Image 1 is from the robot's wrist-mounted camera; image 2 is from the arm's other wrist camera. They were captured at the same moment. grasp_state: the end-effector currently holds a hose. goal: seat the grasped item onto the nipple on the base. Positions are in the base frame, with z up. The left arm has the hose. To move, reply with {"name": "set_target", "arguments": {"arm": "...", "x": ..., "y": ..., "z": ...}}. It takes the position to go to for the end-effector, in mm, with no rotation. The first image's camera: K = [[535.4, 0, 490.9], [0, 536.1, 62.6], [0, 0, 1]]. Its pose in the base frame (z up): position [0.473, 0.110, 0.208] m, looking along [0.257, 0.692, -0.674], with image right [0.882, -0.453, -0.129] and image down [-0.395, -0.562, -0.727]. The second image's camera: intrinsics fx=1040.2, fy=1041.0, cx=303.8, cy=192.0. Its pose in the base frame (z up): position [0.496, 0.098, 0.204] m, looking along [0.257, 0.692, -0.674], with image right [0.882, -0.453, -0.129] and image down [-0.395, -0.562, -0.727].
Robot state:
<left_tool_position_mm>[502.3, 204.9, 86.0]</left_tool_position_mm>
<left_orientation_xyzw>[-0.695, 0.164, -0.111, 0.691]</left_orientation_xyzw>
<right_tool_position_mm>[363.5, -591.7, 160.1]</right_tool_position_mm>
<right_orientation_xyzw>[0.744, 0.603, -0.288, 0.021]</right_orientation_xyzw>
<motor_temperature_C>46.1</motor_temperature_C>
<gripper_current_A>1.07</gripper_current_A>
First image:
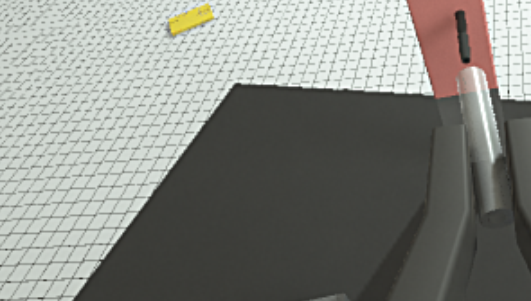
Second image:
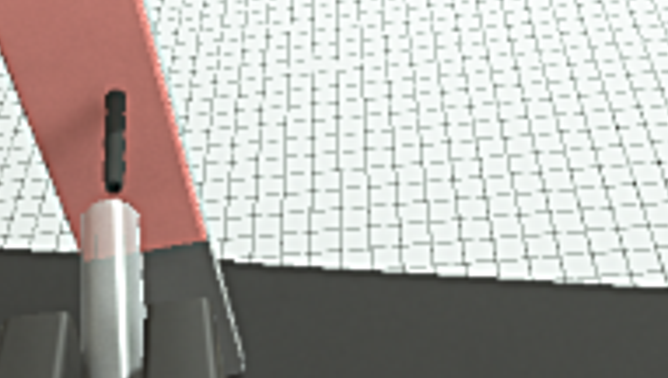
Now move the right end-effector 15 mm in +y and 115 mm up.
{"name": "set_target", "arguments": {"arm": "right", "x": 363.5, "y": -576.7, "z": 275.1}}
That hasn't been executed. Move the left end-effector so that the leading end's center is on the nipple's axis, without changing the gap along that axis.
{"name": "set_target", "arguments": {"arm": "left", "x": 501.1, "y": 205.3, "z": 79.4}}
